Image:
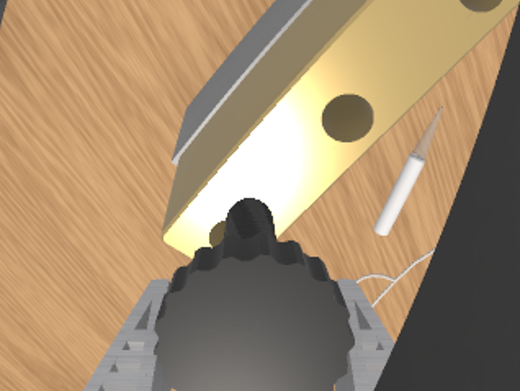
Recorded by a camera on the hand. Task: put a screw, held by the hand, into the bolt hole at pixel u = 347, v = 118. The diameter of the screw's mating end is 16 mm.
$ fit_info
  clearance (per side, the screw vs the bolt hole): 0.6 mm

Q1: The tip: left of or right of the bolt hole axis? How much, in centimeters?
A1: left, 3.73 cm
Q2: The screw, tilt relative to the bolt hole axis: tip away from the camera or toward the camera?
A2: away
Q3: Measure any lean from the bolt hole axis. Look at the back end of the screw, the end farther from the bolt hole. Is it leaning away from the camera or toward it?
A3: Toward it
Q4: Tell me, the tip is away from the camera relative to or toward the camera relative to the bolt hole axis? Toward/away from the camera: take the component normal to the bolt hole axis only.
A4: away
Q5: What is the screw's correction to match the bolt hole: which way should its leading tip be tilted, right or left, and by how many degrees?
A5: Right, 4 degrees
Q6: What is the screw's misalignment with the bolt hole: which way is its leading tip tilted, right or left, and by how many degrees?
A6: Left, 4 degrees
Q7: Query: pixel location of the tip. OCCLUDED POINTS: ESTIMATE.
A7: (249, 219)
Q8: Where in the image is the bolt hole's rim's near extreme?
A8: (345, 94)
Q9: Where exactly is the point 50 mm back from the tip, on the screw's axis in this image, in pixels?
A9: (251, 279)
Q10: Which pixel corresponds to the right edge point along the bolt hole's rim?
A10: (373, 115)
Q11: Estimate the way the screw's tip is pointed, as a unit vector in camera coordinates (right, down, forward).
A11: [-0.02, -0.40, 0.92]
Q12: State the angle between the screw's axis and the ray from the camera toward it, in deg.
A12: 17°
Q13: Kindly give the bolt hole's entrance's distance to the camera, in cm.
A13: 17.1 cm
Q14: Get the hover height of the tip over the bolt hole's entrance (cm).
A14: 1.00 cm
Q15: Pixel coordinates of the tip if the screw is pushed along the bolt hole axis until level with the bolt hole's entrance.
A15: (249, 203)
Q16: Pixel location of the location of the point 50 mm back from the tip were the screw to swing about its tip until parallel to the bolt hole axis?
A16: (249, 326)
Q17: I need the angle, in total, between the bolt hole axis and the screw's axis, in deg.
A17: 17°
